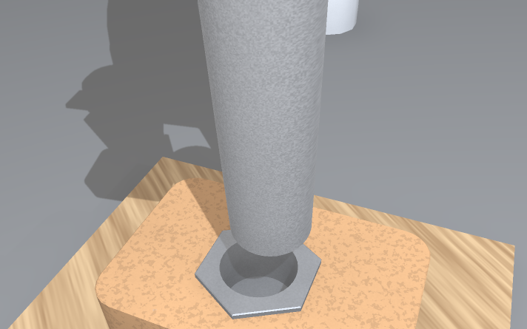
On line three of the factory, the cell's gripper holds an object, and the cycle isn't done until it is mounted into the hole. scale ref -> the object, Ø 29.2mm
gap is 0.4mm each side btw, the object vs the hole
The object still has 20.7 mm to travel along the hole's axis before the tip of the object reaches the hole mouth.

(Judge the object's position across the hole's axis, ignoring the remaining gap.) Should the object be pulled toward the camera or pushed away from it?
pulled
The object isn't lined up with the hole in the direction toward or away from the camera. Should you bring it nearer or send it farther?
Nearer
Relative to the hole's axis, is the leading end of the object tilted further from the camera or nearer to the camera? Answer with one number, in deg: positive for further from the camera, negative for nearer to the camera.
8.0
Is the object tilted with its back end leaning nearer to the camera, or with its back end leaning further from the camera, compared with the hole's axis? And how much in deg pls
nearer, 8.0 degrees
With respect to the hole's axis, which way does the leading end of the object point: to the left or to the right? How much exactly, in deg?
right, 1.6 degrees
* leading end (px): [270, 222]
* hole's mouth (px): [258, 265]
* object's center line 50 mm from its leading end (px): [266, 112]
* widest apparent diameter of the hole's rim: 78 px
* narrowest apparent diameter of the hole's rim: 60 px
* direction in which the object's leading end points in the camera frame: [0.05, 0.61, 0.79]
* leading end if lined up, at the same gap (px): [257, 227]
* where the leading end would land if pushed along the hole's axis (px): [270, 260]
